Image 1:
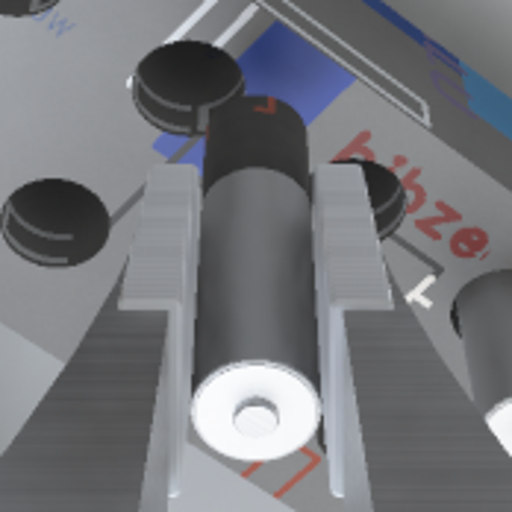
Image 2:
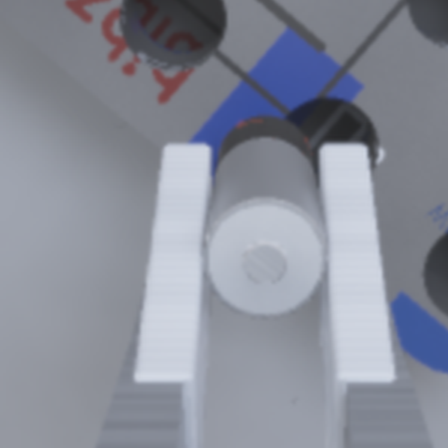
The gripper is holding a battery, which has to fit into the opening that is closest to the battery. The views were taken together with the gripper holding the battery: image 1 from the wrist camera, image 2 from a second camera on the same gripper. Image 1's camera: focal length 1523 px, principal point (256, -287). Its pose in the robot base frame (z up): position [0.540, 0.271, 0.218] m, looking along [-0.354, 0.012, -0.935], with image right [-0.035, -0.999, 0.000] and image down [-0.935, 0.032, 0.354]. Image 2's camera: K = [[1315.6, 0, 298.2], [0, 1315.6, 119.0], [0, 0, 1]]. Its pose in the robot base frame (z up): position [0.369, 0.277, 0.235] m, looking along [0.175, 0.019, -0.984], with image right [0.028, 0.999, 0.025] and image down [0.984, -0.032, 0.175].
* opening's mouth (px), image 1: (188, 89)
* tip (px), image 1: (256, 136)
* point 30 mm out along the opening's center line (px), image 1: (179, 226)
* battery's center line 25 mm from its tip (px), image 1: (256, 257)
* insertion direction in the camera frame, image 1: [0.00, -0.35, 0.94]
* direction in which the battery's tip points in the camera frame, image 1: [0.00, -0.34, 0.94]
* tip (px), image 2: (265, 161)
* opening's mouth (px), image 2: (326, 148)
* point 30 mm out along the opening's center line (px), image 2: (336, 192)
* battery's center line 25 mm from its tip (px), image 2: (265, 203)
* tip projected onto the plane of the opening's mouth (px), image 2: (265, 146)
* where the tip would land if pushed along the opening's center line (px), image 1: (256, 90)

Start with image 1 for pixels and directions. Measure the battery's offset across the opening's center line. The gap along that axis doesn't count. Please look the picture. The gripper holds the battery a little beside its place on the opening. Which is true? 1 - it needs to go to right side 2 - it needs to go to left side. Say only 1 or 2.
2

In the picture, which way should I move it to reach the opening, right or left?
left

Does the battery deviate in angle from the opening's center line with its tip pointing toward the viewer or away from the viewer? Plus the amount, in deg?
1° away
